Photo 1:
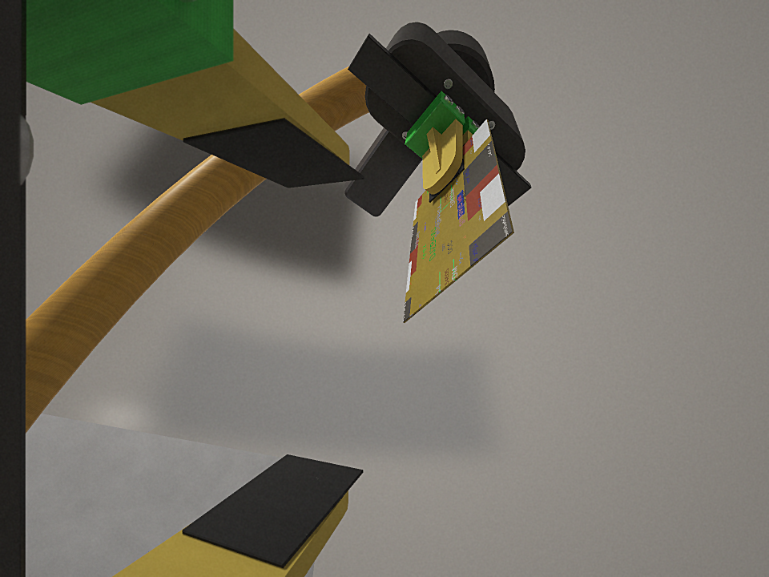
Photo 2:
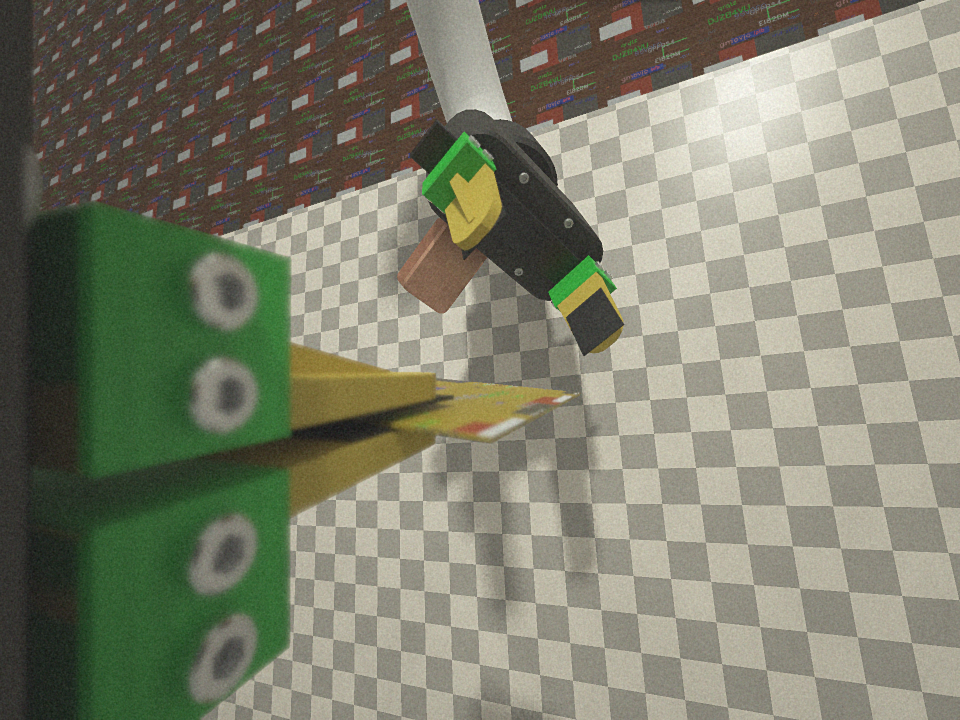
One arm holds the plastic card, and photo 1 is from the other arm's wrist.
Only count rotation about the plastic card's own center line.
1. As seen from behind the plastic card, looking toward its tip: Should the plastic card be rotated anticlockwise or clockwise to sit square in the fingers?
Anticlockwise
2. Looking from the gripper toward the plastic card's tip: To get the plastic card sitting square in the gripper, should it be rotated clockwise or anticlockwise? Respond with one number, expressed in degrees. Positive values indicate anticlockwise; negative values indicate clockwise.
4
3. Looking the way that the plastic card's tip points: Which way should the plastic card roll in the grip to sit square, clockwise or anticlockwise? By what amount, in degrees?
Anticlockwise, 4°
